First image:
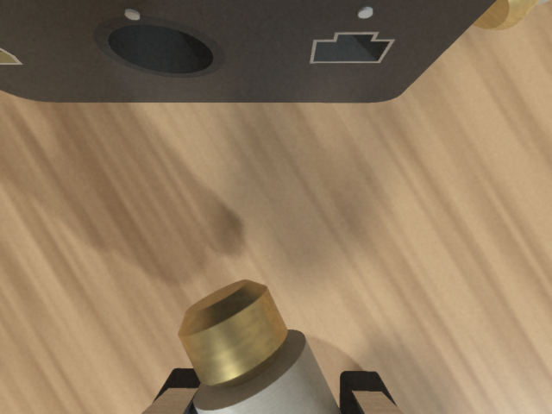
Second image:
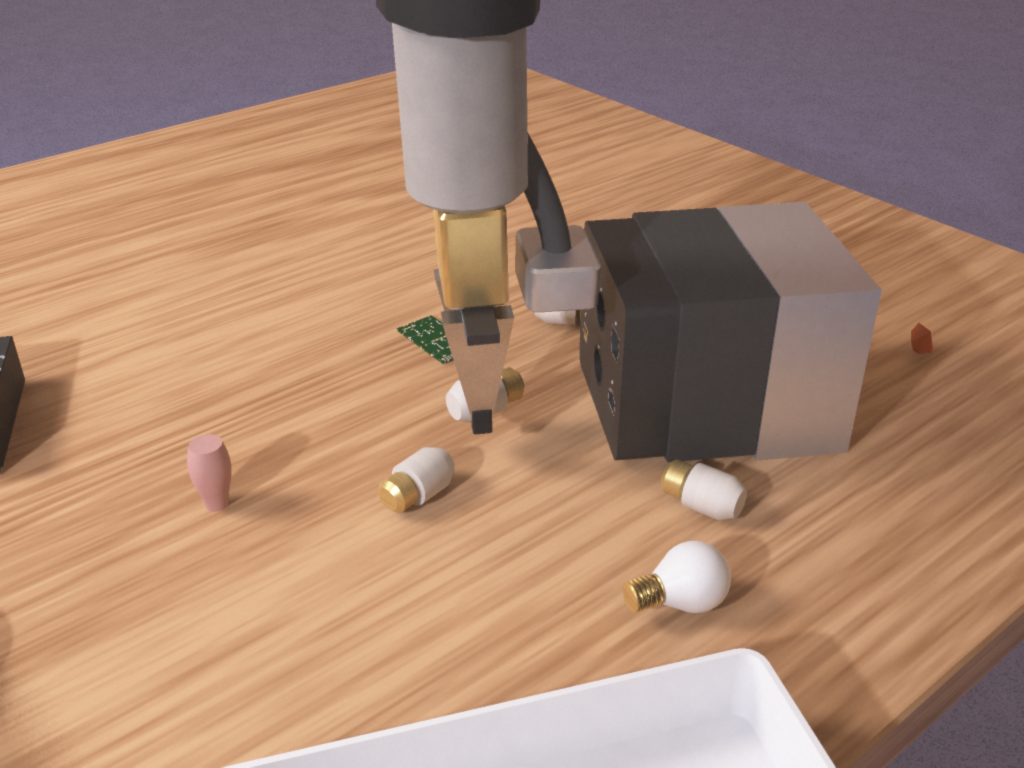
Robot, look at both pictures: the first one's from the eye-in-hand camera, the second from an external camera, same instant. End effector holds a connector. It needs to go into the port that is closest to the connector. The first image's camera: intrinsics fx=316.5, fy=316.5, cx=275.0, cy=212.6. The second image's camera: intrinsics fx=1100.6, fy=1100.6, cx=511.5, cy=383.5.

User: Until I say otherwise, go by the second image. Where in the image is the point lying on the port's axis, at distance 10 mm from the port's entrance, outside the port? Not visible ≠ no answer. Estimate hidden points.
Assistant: (579, 367)

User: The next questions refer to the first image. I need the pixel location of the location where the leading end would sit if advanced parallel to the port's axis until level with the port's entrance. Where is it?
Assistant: (219, 50)

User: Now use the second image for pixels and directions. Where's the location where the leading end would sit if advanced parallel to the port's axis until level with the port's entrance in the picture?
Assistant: (602, 375)

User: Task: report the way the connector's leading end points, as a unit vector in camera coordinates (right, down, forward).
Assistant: [0.83, -0.31, 0.47]

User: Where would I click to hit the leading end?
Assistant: (517, 381)

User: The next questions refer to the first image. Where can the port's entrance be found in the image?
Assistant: (163, 52)

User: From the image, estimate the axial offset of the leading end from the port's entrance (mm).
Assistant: 44.7 mm

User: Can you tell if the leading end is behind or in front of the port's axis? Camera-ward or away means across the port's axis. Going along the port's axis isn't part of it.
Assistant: In front

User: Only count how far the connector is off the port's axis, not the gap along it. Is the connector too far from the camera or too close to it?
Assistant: Too close to the camera, by 4.0 mm.

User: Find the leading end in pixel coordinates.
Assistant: (217, 295)

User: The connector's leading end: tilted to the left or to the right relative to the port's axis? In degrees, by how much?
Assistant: Left, 25°

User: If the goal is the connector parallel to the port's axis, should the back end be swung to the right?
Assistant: No

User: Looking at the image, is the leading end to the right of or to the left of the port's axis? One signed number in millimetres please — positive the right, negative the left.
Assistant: 10.0

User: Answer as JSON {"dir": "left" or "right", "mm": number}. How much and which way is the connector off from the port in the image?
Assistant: {"dir": "right", "mm": 10.0}

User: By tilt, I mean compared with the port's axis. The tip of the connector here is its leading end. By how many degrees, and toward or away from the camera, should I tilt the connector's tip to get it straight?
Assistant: 8 degrees, toward the camera.

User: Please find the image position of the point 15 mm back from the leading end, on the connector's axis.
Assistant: (252, 369)

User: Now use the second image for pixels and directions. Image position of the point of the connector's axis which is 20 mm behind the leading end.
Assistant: (485, 394)

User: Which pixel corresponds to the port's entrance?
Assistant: (597, 365)
